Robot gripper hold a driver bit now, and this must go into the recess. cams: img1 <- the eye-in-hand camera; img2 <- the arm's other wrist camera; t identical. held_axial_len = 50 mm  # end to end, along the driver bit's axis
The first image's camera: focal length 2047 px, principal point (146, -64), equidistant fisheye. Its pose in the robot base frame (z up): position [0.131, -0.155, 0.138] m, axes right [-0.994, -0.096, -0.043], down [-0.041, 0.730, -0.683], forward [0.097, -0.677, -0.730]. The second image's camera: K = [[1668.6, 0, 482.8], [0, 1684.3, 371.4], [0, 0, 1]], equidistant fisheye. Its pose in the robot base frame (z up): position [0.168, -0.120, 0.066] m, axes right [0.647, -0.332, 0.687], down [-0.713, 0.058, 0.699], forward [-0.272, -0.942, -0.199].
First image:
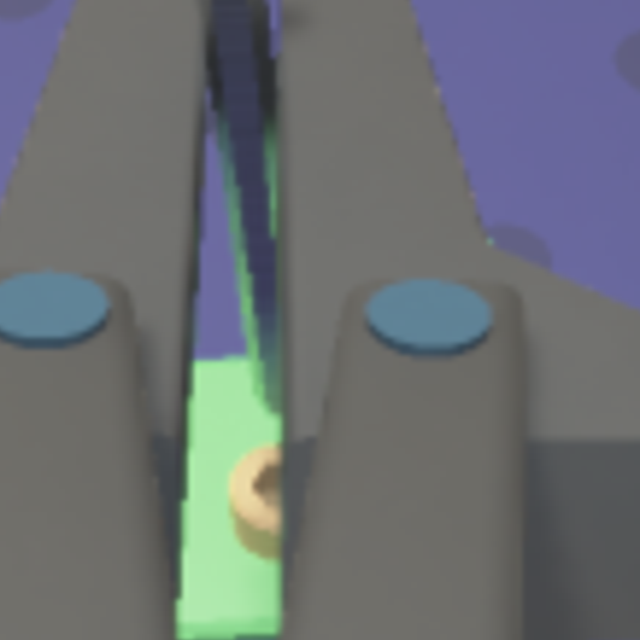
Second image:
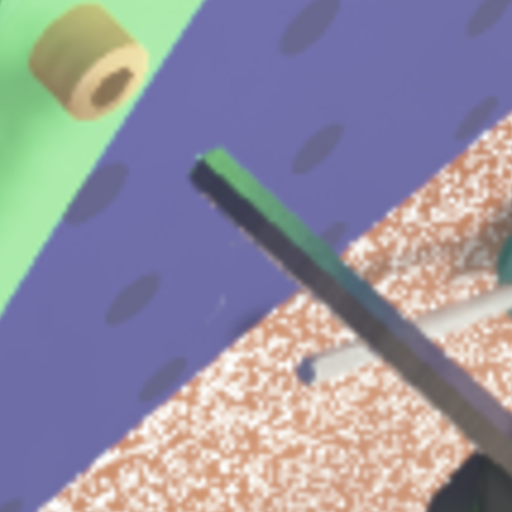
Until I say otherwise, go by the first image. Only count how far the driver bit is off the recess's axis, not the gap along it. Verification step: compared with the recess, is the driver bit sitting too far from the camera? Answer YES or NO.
YES
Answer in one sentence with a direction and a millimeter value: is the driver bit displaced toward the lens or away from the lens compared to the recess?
It is displaced 2 mm away from the lens.
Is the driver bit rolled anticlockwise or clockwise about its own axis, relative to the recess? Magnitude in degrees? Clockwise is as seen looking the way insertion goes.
Hard to tell from this view: somewhere between 33° clockwise and 2° clockwise. I'd look again from closer, or from another side.
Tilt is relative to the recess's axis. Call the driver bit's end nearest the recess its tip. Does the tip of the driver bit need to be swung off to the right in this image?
No.
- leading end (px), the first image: (281, 396)
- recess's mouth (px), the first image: (280, 484)
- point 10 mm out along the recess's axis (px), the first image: (282, 415)
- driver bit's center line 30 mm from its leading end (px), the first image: (248, 129)
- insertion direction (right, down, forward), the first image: [0.04, 0.68, 0.73]
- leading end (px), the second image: (204, 165)
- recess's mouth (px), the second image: (112, 87)
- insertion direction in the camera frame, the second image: [-0.69, -0.70, 0.20]
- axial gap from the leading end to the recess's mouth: 9 mm
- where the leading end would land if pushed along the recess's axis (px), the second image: (130, 87)
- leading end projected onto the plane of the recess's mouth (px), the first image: (279, 456)
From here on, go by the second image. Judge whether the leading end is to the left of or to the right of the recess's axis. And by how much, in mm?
right, 1 mm
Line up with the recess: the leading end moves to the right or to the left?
left
